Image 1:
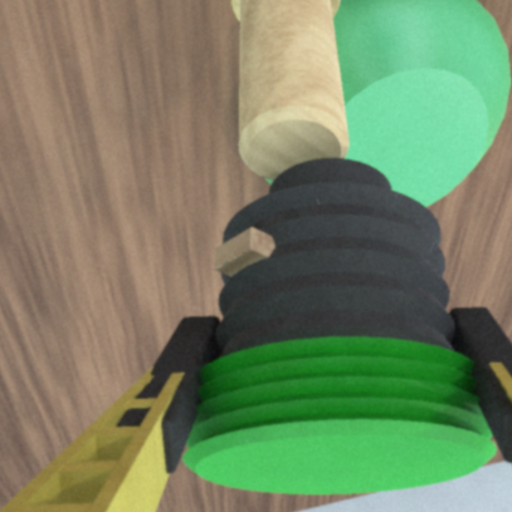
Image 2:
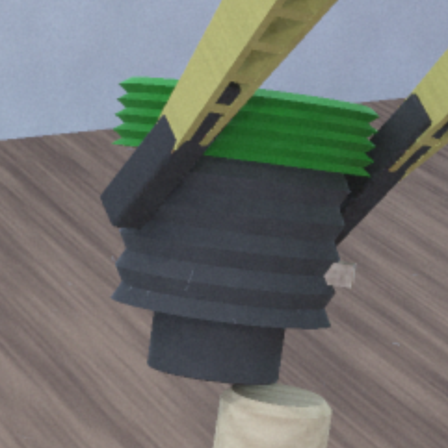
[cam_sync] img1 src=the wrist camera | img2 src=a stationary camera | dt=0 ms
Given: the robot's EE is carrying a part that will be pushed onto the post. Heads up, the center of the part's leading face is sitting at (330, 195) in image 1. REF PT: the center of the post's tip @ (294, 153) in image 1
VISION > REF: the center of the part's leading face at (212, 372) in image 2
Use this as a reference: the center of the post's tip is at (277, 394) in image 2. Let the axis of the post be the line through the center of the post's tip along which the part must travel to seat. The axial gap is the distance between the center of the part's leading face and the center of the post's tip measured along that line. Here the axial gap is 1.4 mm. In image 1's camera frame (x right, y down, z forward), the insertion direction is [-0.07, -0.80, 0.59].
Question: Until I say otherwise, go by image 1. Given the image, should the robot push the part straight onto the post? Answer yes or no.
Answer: No. Tilt the part's tail end 3 degrees right and 4 degrees closer to the camera, pivoting on its leading end. Move the part 0.0074 m left and 0.0142 m closer to the camera. Then push it straight on.
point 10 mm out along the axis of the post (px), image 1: (296, 187)
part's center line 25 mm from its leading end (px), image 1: (333, 288)
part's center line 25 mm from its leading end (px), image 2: (227, 262)
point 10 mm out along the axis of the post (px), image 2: (284, 350)
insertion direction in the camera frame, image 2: [-0.13, 0.97, 0.19]
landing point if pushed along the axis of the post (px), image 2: (211, 378)
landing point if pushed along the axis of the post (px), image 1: (329, 190)
